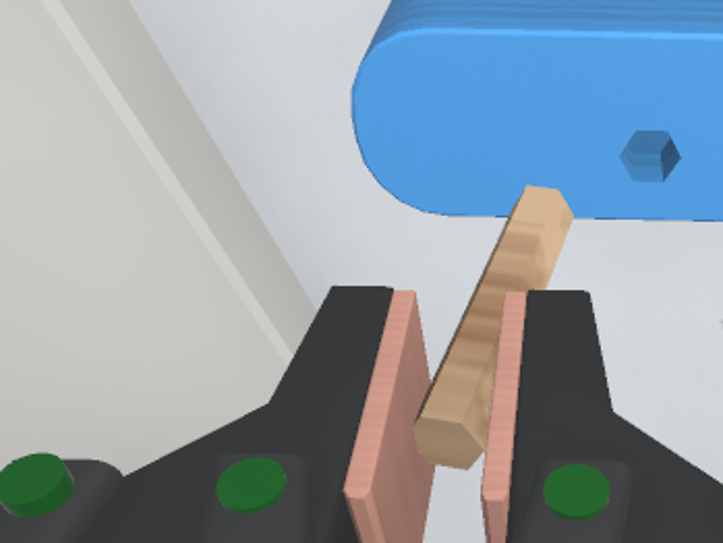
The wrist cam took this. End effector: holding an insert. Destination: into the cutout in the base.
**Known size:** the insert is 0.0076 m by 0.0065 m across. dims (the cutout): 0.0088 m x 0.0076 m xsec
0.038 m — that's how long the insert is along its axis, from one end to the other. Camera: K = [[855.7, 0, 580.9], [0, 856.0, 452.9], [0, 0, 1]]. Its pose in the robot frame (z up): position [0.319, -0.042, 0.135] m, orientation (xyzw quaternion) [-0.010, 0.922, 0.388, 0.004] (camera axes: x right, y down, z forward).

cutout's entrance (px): (650, 157)
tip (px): (543, 211)
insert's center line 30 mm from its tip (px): (469, 385)
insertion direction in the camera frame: [0.02, -0.71, 0.70]
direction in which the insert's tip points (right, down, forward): [0.21, -0.74, 0.64]
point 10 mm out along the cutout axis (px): (653, 192)
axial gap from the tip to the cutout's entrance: 22 mm
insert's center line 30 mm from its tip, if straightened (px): (528, 375)
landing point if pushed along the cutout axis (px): (550, 128)
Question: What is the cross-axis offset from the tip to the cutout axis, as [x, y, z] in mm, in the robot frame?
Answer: [-13.9, 3.8, 0.0]
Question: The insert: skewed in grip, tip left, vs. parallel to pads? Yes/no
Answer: no
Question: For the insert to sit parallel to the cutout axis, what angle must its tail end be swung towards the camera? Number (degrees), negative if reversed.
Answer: 3.5
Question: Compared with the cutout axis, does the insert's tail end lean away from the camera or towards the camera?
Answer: away
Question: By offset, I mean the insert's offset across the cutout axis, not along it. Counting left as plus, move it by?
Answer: -14 mm
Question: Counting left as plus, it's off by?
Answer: 14 mm
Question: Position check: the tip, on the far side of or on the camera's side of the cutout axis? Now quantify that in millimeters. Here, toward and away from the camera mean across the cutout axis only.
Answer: camera's side, 4 mm
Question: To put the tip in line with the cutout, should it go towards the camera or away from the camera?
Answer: away
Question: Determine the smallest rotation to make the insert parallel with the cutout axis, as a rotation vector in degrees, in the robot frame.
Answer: [4, -11, 0]
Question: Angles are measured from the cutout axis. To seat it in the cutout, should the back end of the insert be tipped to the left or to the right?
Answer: right
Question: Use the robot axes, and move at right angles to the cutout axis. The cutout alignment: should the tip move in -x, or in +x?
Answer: -x
